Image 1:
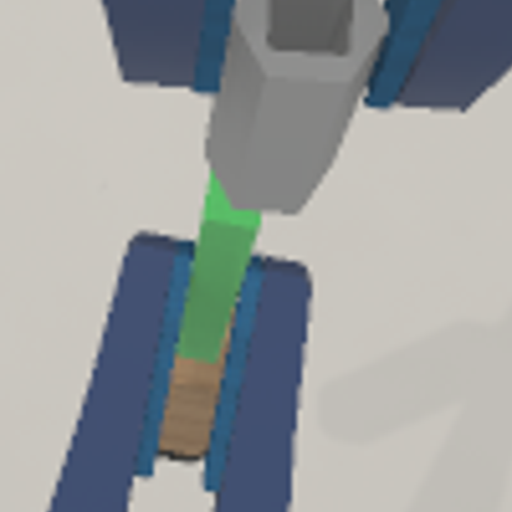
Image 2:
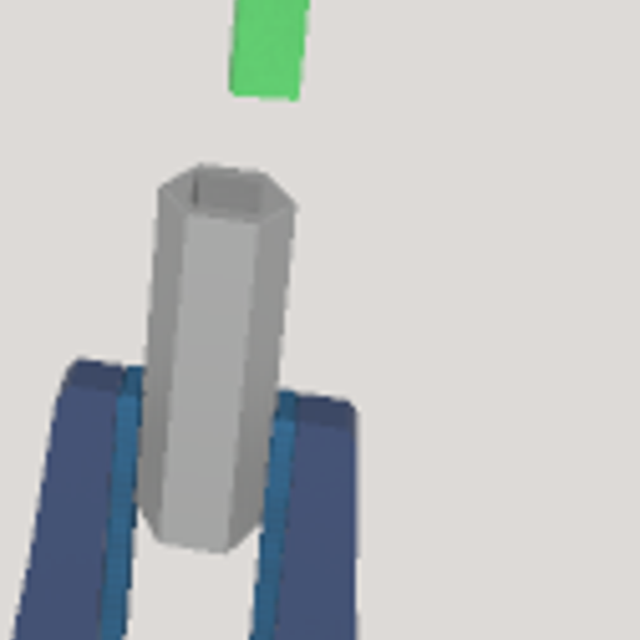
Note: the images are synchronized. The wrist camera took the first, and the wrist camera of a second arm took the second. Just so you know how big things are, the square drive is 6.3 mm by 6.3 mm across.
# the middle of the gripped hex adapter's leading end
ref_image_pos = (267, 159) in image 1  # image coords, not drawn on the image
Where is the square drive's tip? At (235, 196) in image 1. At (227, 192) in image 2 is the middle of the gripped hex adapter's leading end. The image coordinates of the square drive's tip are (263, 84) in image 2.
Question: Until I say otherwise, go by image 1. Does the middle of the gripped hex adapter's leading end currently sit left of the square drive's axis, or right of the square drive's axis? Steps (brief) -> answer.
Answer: Leading end at (267, 159), square drive at (235, 196)
Gap along the axis ≈ 11.5 mm
Pushed straight on, it lands at (257, 195)
Its miss has a component of 20.6 px right
Scale that way ≈ 9.19 px/mm
Offset = 20.6 / 9.19 = 2.2 mm
Final answer: Right
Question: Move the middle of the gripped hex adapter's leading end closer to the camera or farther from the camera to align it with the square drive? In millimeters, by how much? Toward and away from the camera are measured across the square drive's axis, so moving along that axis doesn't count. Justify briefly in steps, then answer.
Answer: Image 1: leading end at (267, 159), square drive at (235, 196)
Image 2: leading end at (227, 192), square drive at (263, 84)
Let g be the gap along the axis, d the offset away from image 1's camera, and s the offset to the right in image 1
s ≈ 2.2 mm
In image 1 it looks 4.5 mm out along the axis: 0.32 g + 0.95 d - 0.02 s = 4.5
In image 2 it looks 10.5 mm out along the axis: 0.92 g - 0.37 d + 0.07 s = 10.5
Solving: g = 11.6 mm, d = 0.9 mm
Final answer: Closer, 0.9 mm
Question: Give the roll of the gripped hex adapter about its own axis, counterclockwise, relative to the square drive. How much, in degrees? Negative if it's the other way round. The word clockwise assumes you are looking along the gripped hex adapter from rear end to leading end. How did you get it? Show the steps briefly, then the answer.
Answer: Across its leading end, its midline runs from (207, 154) to (328, 165)
Matched to the square drive, that would run from (208, 148) to (327, 171)
So it's rolled about 6° counterclockwise
Final answer: 6
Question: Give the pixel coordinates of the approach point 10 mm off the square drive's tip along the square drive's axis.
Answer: (243, 166)
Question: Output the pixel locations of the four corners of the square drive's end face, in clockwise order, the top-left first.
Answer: (212, 164), (268, 175), (259, 229), (201, 218)
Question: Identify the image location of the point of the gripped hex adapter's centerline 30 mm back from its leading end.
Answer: (303, 39)
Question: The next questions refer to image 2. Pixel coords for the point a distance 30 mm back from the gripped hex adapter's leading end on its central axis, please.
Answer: (202, 467)
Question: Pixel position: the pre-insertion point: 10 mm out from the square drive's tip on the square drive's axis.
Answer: (253, 183)
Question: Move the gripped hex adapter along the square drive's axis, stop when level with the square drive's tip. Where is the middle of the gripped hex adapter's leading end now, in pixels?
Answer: (238, 79)
